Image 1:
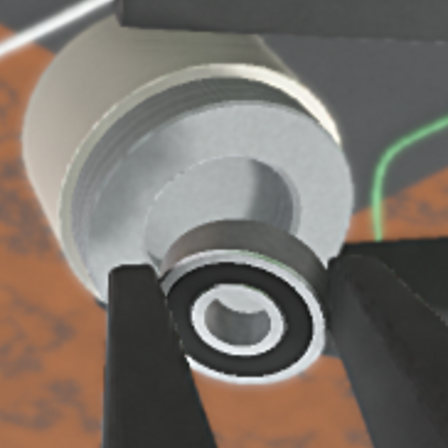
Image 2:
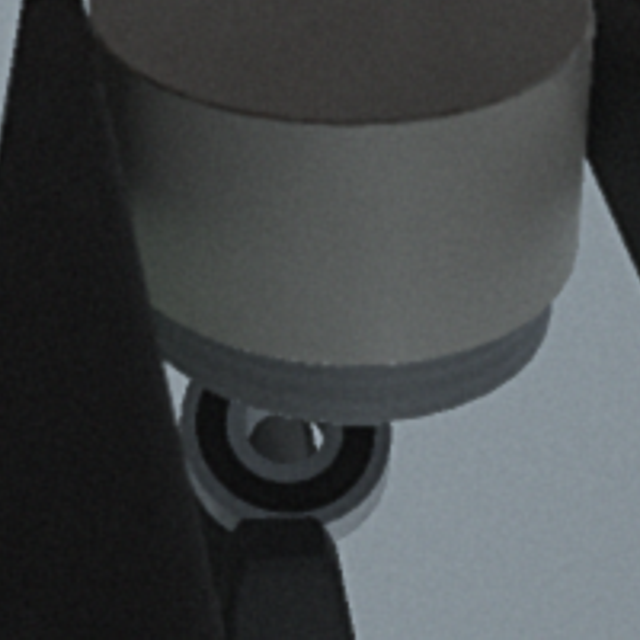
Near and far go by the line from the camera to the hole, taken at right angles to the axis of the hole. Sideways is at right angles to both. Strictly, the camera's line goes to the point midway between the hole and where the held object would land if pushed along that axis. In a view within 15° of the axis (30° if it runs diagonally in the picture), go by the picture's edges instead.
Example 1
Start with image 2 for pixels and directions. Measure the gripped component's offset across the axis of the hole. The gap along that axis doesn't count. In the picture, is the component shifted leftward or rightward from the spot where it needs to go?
It's shifted leftward.
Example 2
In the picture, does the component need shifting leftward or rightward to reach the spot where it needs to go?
It needs shifting rightward.
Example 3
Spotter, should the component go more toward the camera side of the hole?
Yes
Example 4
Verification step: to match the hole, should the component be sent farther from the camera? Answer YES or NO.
NO
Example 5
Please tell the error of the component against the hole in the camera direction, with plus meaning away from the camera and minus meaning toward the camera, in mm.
+3 mm
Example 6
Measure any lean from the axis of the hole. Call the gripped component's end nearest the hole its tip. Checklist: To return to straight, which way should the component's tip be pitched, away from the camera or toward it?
The tip should be pitched 28° away from the camera.
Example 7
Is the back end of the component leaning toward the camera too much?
No
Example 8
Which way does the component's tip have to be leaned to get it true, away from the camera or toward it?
Away
